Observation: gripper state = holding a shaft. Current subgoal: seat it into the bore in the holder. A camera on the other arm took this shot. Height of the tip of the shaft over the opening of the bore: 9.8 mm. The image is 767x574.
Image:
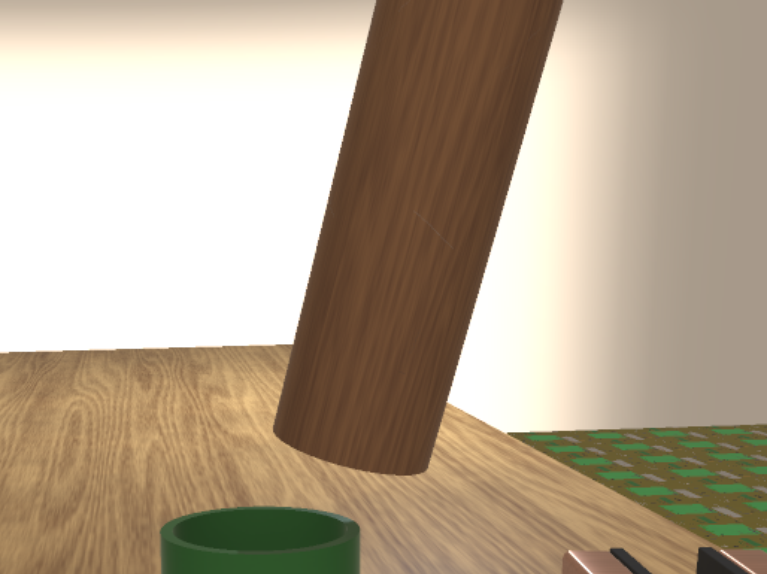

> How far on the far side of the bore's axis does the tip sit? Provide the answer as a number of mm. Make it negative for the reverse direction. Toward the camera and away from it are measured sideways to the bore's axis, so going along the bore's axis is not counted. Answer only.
+14.6
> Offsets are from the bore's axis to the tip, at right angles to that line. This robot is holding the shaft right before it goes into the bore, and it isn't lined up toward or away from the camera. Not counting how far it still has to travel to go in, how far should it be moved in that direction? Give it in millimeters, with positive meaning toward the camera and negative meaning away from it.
+14.6 mm
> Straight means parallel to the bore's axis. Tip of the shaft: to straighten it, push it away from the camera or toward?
Toward
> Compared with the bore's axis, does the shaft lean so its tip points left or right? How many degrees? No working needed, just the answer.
left, 13.9 deg
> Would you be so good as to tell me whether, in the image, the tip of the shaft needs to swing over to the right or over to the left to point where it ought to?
It needs to swing 13.9° over to the right.
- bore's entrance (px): [259, 528]
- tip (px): [350, 446]
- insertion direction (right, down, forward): [0.02, 0.97, 0.24]
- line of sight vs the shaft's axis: 75.9 deg
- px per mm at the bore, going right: 6.6
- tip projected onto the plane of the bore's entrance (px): [349, 506]
